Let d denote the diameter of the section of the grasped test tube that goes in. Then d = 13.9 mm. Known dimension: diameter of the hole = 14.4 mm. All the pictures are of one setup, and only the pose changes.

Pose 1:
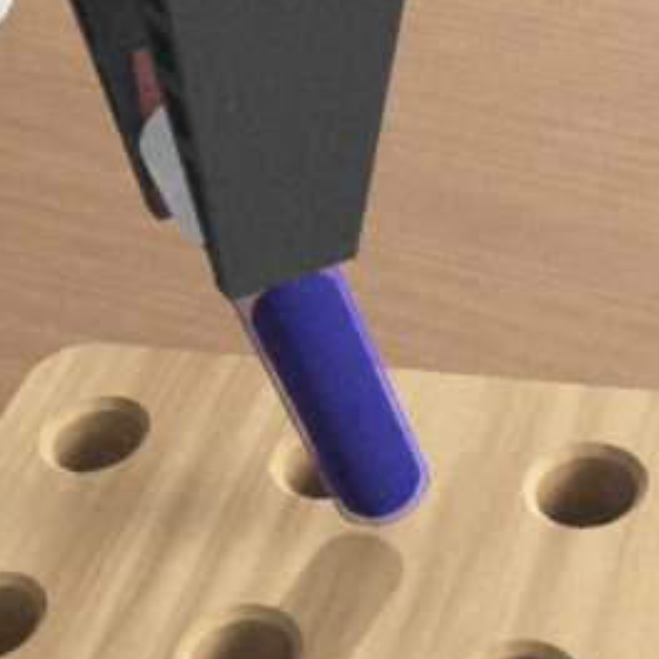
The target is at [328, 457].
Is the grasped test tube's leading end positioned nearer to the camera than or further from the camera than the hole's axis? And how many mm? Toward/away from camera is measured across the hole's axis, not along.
nearer, 15.1 mm
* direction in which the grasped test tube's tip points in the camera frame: [0.31, 0.62, 0.72]

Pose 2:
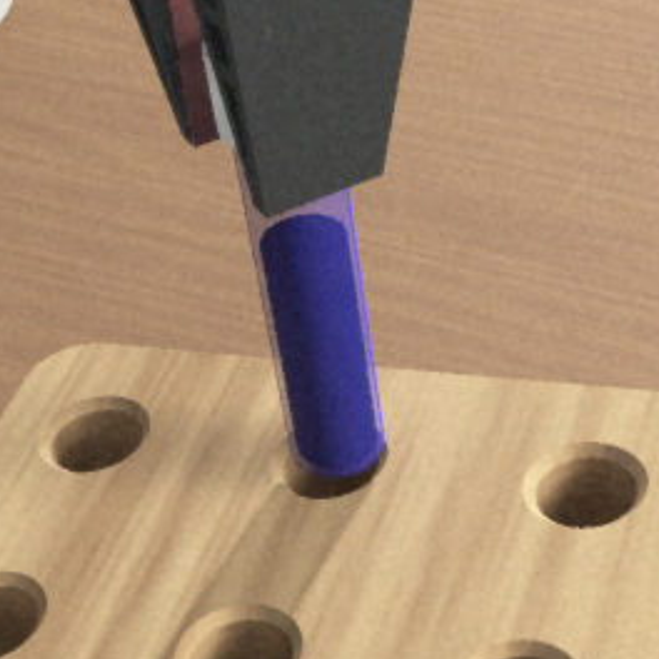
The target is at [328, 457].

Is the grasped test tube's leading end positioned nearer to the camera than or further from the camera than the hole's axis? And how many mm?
nearer, 0.9 mm
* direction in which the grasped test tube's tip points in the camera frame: [0.12, 0.73, 0.67]

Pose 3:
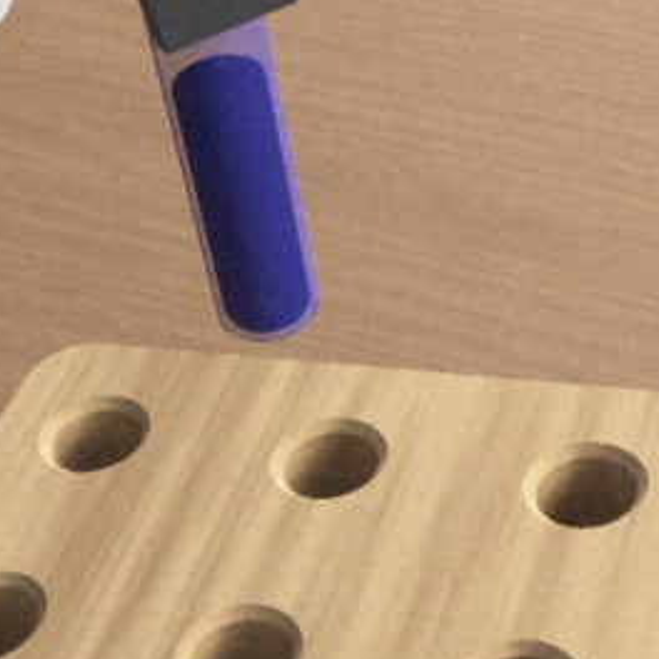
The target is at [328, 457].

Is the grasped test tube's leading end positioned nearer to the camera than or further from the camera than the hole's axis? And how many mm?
nearer, 1.0 mm
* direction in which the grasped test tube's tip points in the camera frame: [0.14, 0.68, 0.72]

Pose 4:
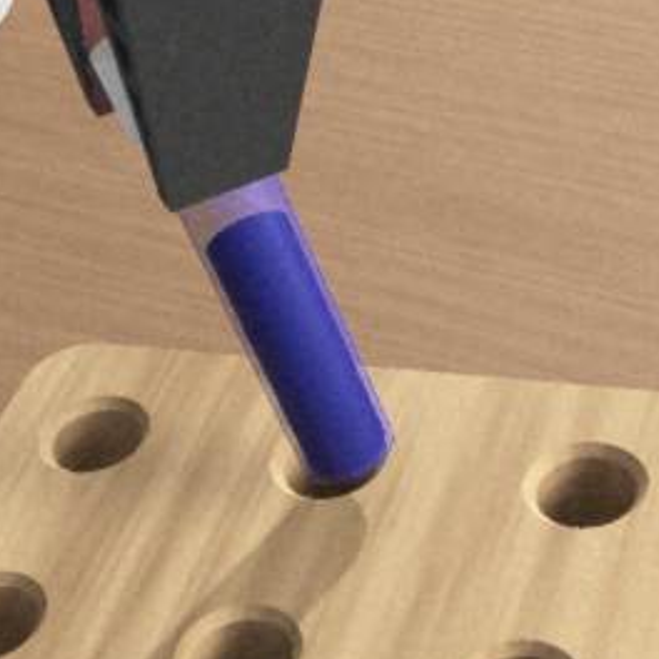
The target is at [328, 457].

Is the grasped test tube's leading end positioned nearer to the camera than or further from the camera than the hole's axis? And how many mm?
nearer, 7.2 mm
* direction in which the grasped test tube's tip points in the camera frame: [0.37, 0.78, 0.50]

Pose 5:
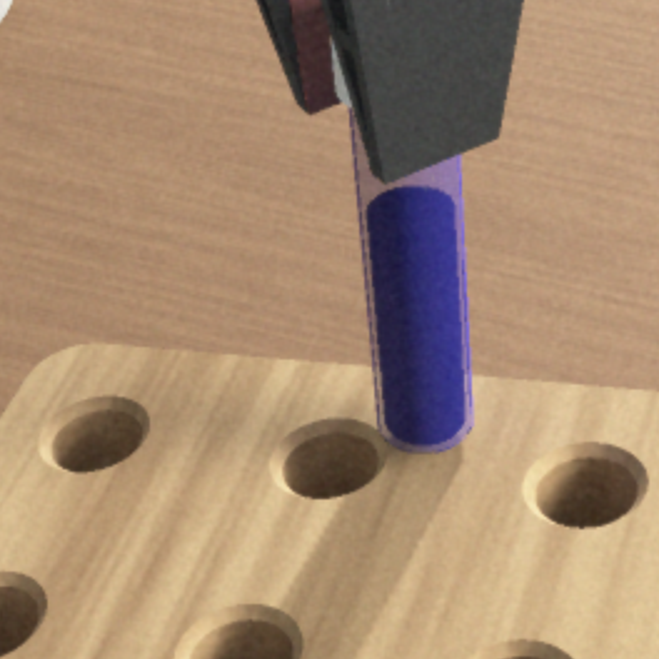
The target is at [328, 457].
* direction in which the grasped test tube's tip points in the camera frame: [0.08, 0.76, 0.65]

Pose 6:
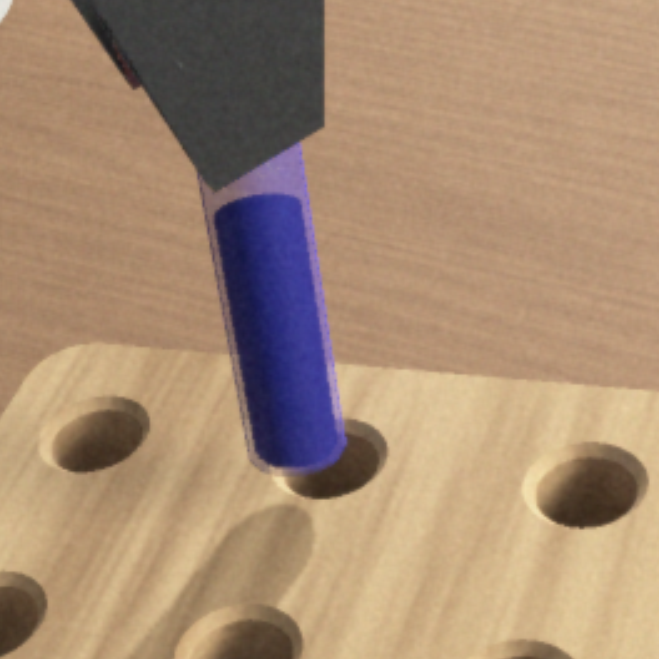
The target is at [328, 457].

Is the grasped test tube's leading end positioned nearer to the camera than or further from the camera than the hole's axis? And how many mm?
nearer, 5.9 mm
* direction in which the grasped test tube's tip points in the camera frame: [0.13, 0.86, 0.50]

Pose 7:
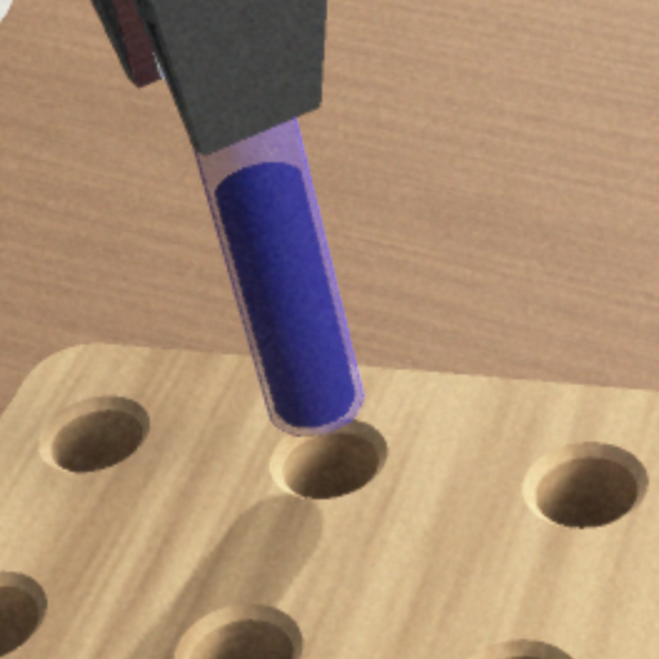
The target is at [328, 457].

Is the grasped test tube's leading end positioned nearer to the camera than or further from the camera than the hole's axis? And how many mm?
0.0 mm
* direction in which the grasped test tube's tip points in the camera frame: [0.20, 0.77, 0.60]
